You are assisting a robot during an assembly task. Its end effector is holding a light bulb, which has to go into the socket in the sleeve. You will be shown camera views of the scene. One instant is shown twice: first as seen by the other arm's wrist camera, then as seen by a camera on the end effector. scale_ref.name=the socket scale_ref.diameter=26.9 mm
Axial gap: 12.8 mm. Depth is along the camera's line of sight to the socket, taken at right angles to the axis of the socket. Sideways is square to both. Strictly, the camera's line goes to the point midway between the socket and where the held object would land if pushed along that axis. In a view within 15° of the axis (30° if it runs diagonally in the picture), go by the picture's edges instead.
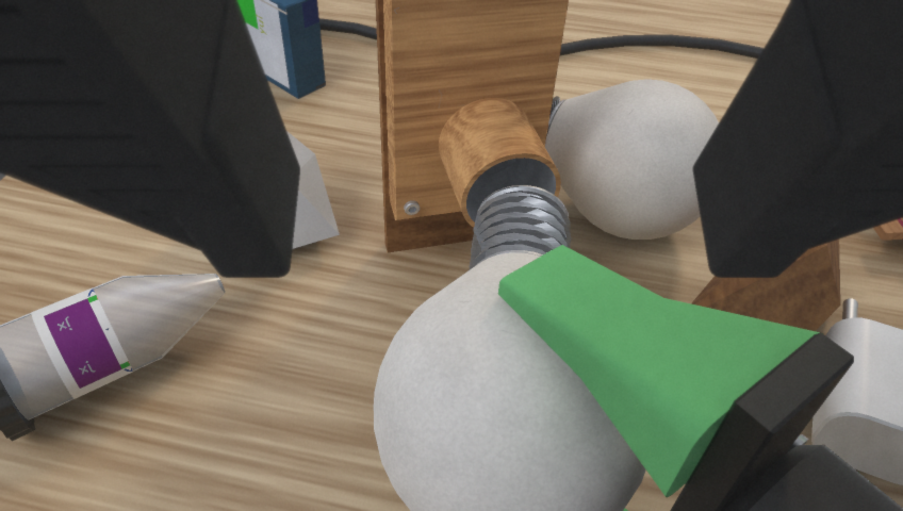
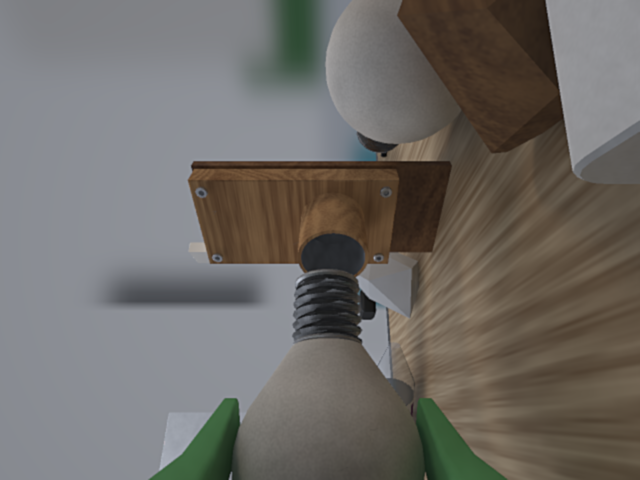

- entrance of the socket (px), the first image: [511, 195]
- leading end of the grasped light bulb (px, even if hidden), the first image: [522, 219]
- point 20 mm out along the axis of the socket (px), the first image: [533, 243]
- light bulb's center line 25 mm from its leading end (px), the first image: [518, 287]
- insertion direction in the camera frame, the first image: [-0.24, -0.69, 0.68]
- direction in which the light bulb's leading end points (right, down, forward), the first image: [0.11, -0.71, 0.70]
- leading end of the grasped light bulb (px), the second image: [326, 282]
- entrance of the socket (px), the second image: [333, 258]
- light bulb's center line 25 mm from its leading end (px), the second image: [327, 346]
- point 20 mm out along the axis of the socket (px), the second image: [333, 293]
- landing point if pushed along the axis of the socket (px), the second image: [327, 260]
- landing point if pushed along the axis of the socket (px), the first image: [508, 189]
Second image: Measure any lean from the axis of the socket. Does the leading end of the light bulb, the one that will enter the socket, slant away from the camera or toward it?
toward
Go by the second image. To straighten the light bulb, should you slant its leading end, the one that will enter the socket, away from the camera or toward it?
away
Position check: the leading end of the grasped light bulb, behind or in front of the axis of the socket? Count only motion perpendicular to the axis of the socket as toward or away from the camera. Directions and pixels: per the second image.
behind
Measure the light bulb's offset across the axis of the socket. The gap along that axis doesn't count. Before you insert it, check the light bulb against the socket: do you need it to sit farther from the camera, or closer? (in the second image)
Closer
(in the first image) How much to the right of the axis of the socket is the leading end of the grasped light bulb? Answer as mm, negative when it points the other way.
0.0
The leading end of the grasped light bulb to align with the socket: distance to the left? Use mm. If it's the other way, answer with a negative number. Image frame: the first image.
0.0
